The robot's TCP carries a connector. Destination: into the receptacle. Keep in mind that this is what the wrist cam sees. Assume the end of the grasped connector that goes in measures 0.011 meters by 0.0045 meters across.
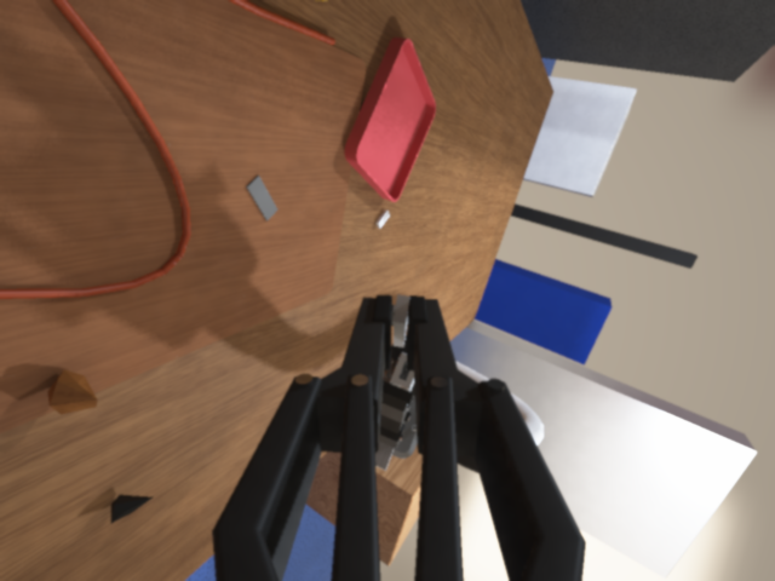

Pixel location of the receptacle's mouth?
[405, 370]
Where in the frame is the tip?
[400, 335]
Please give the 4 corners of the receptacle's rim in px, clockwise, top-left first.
[405, 360], [412, 363], [405, 381], [398, 377]
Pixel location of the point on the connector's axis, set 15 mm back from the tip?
[401, 319]
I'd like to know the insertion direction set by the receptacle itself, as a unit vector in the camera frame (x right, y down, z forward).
[0.01, 0.41, 0.91]
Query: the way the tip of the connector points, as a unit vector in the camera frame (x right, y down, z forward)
[0.00, 0.53, 0.85]
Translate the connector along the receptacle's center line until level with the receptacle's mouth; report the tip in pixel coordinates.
[399, 367]
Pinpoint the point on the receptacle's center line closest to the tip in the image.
[408, 339]
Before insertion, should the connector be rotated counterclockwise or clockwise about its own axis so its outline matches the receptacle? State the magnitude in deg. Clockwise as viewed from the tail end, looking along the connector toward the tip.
13° clockwise
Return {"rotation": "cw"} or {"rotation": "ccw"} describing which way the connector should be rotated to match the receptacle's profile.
{"rotation": "cw"}
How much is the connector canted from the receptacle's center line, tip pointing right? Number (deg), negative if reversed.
-1
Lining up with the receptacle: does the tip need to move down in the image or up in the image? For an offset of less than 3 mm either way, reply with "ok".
ok
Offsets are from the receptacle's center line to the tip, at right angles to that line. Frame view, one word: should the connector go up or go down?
down
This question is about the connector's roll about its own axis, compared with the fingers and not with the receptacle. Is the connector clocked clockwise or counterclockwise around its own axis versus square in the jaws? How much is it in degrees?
7° clockwise
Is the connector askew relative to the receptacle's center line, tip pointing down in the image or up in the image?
Down
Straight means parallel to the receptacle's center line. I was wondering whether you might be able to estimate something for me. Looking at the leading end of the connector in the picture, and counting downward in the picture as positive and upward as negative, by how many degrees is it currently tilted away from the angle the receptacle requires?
+8°
